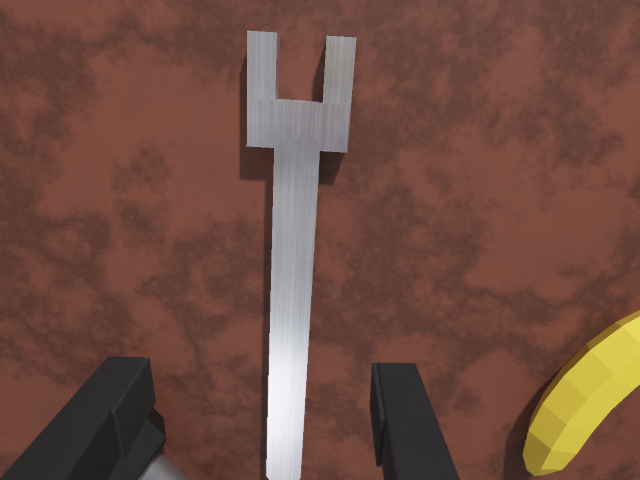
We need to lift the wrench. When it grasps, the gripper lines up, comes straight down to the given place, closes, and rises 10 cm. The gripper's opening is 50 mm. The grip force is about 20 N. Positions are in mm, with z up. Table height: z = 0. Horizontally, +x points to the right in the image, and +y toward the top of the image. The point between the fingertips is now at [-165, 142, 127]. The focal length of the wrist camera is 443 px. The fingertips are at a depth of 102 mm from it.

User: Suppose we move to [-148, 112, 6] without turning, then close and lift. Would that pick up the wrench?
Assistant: No

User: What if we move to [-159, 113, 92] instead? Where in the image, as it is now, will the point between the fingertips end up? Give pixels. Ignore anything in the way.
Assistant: [299, 387]

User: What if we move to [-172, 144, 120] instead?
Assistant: [235, 357]
